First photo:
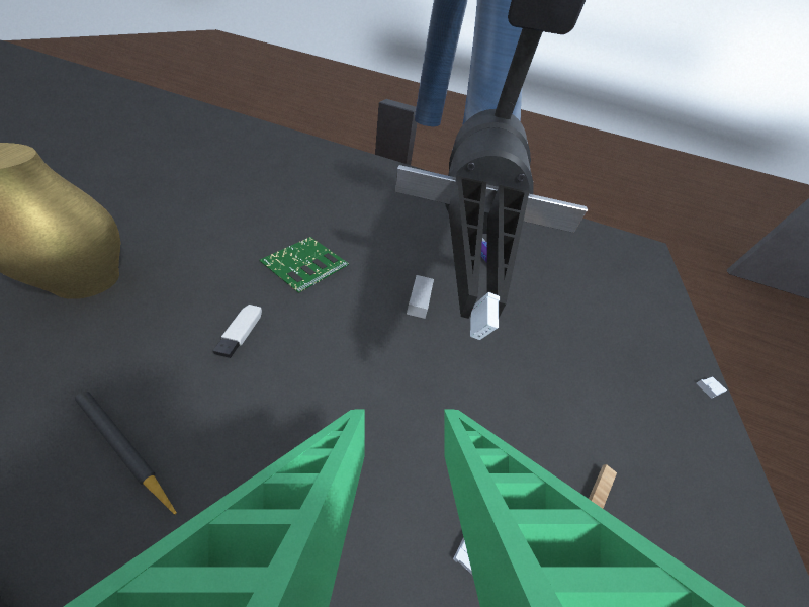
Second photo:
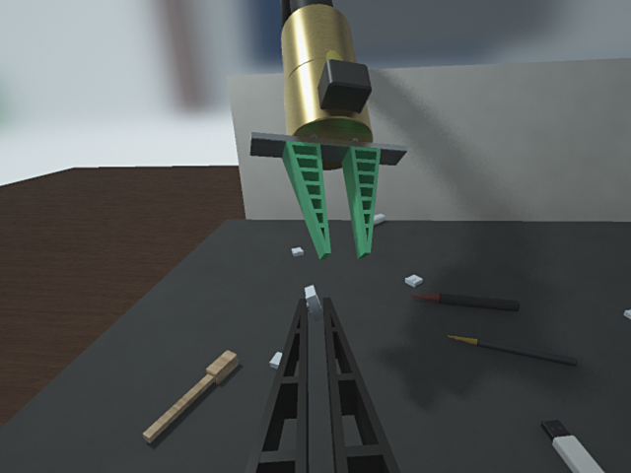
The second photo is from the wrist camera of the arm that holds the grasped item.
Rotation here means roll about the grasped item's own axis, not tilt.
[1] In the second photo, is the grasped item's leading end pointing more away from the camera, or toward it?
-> away
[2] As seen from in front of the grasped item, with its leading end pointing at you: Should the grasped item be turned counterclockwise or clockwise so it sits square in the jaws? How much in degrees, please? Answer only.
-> counterclockwise, 17.4°
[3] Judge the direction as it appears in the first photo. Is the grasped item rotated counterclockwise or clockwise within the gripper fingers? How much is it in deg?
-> clockwise, 17.4°
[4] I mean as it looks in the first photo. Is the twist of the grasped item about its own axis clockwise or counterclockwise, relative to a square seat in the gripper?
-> clockwise
